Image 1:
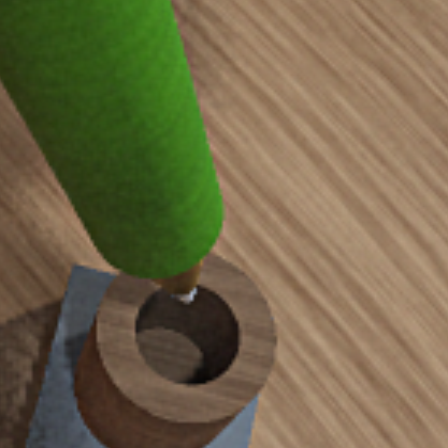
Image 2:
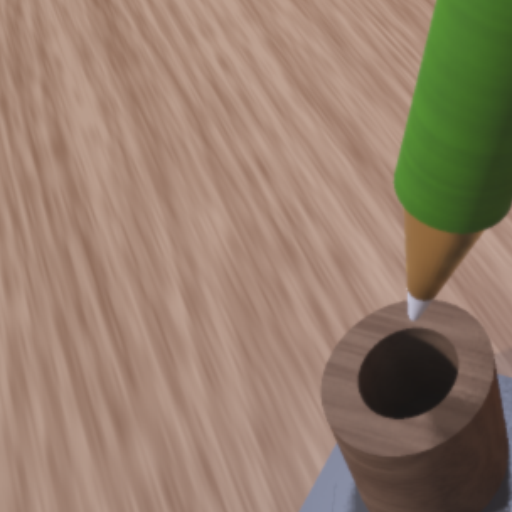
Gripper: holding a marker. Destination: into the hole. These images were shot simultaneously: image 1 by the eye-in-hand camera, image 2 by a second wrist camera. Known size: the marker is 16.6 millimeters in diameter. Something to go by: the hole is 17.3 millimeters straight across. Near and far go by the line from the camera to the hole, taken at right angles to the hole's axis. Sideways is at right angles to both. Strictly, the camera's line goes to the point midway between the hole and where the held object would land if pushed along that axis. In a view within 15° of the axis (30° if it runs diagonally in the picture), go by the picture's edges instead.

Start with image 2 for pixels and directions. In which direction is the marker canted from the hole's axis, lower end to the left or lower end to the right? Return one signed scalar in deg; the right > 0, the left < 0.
-18
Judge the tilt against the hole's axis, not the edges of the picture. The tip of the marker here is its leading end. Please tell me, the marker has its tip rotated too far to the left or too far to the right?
Too far to the left.
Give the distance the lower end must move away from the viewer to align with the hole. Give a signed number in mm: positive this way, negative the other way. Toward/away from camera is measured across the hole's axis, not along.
1
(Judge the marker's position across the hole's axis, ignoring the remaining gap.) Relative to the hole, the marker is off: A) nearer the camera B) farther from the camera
A
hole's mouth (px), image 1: x=187, y=333
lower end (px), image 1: x=187, y=297
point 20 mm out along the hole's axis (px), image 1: x=216, y=288
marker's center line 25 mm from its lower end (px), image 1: x=163, y=234
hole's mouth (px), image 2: x=408, y=371
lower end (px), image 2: x=414, y=316
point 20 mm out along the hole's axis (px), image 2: x=388, y=302
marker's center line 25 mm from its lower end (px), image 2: x=445, y=216
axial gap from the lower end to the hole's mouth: 16 mm
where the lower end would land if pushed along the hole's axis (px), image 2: x=428, y=371
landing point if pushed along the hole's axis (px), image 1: x=166, y=333
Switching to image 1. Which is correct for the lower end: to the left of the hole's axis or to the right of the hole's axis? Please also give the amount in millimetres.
4 mm left
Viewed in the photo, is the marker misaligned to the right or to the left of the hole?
Left
